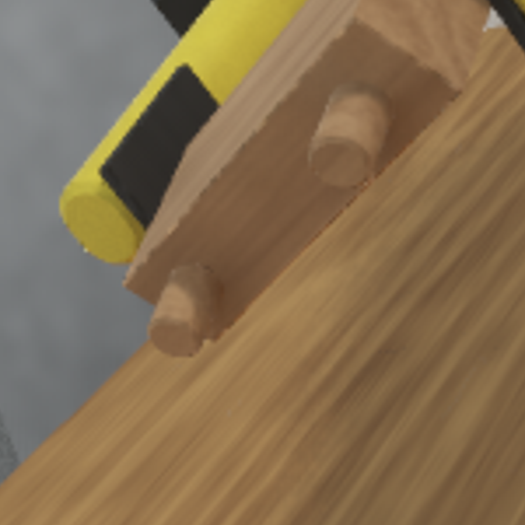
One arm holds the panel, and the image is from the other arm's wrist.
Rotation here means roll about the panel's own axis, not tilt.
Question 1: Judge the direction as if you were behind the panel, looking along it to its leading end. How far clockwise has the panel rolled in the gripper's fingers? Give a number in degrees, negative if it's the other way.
+17.5

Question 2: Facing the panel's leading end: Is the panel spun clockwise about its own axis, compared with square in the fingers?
No

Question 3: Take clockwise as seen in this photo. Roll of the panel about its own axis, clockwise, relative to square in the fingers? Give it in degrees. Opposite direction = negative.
-17.5
